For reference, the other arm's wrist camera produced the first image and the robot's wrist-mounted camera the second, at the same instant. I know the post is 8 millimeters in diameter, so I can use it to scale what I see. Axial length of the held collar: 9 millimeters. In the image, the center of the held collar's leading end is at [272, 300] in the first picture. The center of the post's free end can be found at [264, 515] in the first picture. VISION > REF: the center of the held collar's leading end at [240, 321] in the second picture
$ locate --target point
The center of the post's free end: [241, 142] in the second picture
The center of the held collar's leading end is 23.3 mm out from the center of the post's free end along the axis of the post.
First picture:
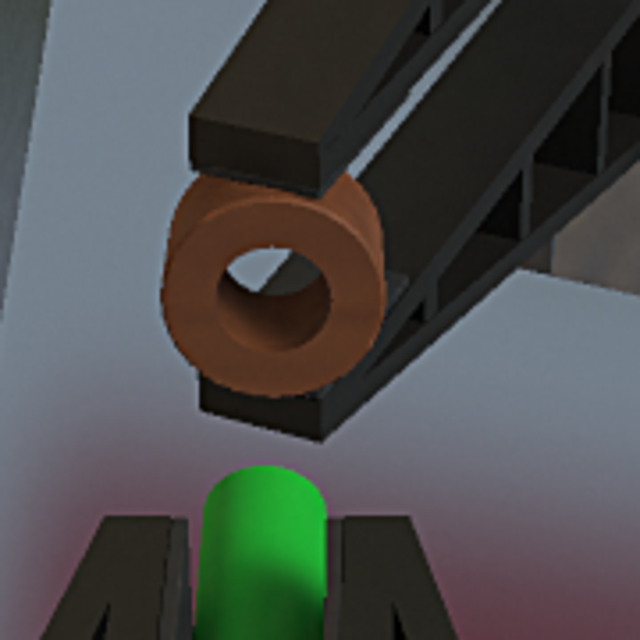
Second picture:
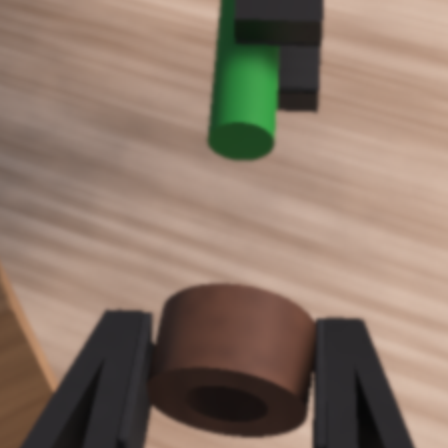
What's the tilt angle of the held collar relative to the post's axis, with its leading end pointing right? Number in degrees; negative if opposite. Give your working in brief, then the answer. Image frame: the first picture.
Leading end at [272, 300]
10 mm back along its center line: [275, 241]
If it were straight, that would be at [276, 230]
The difference has a component of 0.1 px right
At about 12.71 px/mm, that's 0.1 / 12.71 = 0.0 mm
Its tail end leans asin(0.0 / 10) = 0° that way
=> 0

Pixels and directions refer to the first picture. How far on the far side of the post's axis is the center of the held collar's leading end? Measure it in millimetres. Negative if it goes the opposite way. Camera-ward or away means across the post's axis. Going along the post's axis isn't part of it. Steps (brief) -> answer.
The first picture: leading end at [272, 300], post at [264, 515]
The second picture: leading end at [240, 321], post at [241, 142]
Let g be the gap along the axis, d the offset away from the first picture's camera, and s the offset to the right in the first picture
s ≈ -0.1 mm
In the first picture it looks 15.7 mm out along the axis: 0.63 g - 0.78 d = 15.7
In the second picture it looks 19.0 mm out along the axis: 0.82 g + 0.06 d - 0.57 s = 19.0
Solving: g = 23.2 mm, d = -1.4 mm
=> -1.4

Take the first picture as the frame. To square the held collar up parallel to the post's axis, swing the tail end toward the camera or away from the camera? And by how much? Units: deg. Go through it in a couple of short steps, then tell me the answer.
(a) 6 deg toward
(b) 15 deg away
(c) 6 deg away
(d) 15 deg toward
Leading end at [272, 300]
10 mm back along its center line: [275, 241]
If it were straight, that would be at [276, 230]
The difference has a component of 11.0 px away from the camera
At about 10.84 px/mm, that's 11.0 / 10.84 = 1.0 mm
Its tail end leans asin(1.0 / 10) = 6° that way, so its leading end points toward the camera
=> a
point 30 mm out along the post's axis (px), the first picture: [275, 267]
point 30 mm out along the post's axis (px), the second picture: [224, 379]
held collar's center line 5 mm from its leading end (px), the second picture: [232, 364]
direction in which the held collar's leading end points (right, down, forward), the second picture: [0.13, -0.77, 0.62]
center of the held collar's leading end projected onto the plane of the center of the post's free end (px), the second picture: [251, 142]
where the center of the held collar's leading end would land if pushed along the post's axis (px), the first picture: [263, 499]
